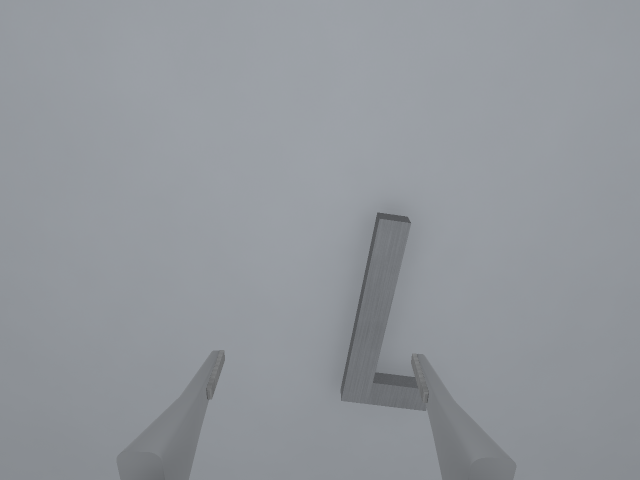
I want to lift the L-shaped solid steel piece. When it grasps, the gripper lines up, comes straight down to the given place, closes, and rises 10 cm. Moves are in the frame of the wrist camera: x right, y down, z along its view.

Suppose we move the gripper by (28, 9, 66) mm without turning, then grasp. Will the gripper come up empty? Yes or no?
Yes
